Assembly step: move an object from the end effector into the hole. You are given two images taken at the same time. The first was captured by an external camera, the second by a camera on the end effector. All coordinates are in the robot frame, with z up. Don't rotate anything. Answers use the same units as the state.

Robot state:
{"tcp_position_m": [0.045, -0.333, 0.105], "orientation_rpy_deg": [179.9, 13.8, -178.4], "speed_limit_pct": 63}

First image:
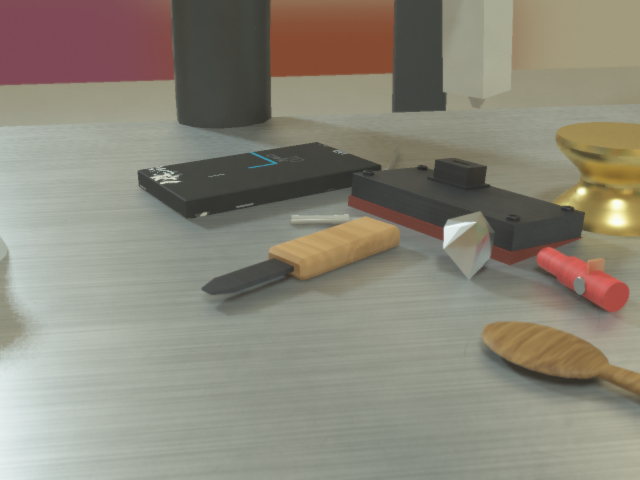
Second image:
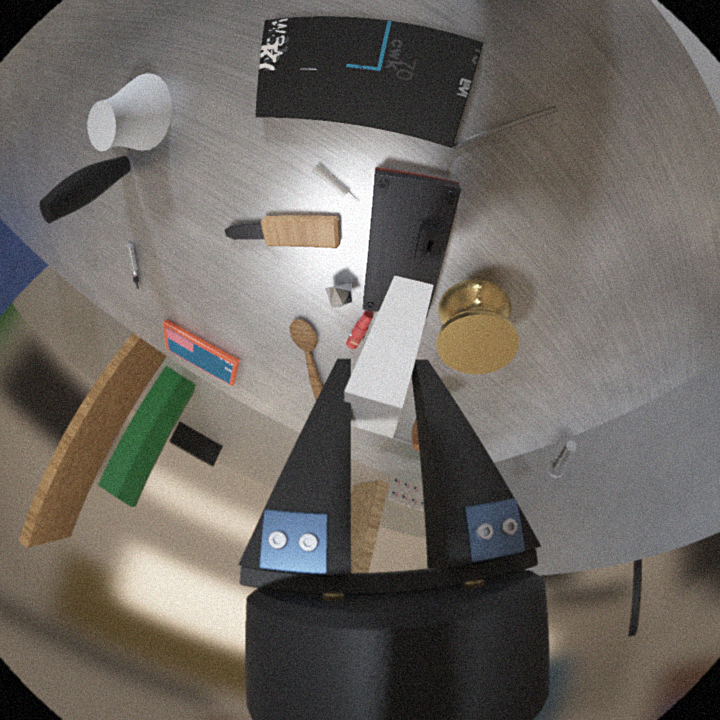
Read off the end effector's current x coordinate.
0.045
